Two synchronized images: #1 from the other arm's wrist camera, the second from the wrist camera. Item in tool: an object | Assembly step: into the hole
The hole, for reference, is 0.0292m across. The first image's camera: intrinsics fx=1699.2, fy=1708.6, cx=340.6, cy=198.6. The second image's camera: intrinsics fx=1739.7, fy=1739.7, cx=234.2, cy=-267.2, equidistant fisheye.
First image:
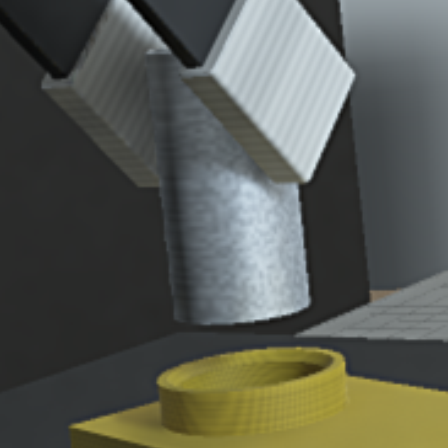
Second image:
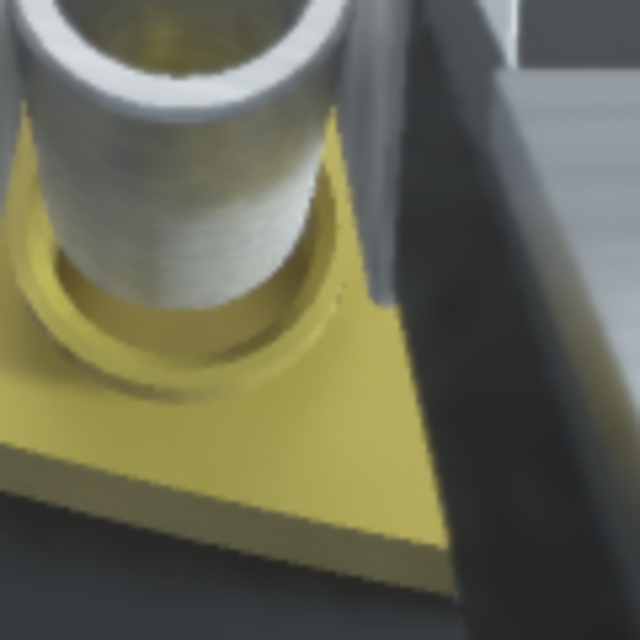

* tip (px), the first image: [242, 309]
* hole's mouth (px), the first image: [250, 369]
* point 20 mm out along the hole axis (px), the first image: [239, 268]
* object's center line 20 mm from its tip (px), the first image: [231, 208]
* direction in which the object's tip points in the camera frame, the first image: [0.10, 0.99, 0.11]
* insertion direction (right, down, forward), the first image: [0.11, 0.99, 0.11]
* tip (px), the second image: [176, 183]
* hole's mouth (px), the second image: [181, 219]
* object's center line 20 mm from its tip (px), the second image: [178, 110]
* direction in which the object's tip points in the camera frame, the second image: [-0.04, 0.56, 0.83]
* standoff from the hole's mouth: 12 mm
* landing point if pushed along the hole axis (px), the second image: [176, 218]
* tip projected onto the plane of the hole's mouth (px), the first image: [248, 368]
